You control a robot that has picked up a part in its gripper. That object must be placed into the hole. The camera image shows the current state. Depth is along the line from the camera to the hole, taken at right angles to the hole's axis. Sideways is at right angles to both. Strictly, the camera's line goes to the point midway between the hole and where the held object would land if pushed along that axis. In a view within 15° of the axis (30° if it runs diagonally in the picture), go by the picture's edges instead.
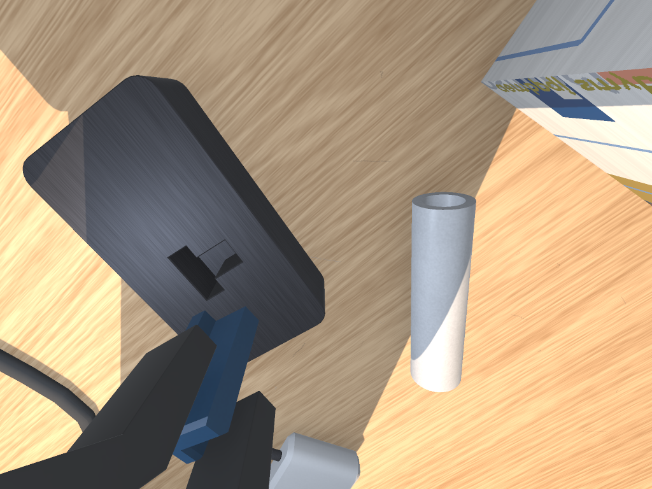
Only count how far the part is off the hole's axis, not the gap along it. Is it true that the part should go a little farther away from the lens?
No

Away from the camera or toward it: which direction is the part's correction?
Toward the camera.

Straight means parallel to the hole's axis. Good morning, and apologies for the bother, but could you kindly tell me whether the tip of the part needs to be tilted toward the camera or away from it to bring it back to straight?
Away

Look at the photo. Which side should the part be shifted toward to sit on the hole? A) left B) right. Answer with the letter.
A

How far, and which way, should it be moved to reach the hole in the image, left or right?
12 mm left
